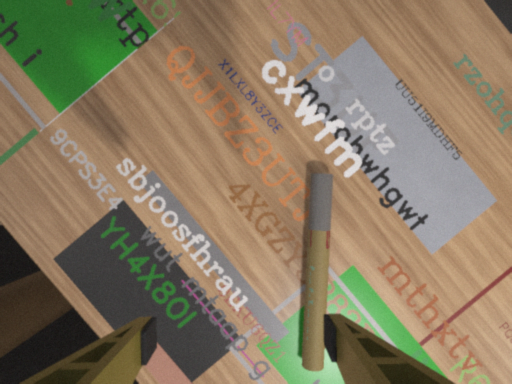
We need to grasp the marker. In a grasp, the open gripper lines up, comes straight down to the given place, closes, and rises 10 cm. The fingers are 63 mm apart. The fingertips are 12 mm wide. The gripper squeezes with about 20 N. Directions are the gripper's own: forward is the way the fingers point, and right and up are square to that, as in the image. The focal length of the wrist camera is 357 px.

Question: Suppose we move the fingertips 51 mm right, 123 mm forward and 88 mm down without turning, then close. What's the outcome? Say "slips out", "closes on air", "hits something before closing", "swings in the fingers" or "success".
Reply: closes on air

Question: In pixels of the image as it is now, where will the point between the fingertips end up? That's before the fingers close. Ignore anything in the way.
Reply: (318, 379)

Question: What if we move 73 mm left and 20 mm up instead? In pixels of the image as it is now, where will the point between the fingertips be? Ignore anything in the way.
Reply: (45, 282)

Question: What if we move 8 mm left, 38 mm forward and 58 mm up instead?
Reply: (225, 179)

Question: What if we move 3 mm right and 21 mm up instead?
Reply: (247, 276)

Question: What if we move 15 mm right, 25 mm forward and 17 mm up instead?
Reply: (274, 269)

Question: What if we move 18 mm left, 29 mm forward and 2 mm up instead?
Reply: (204, 301)
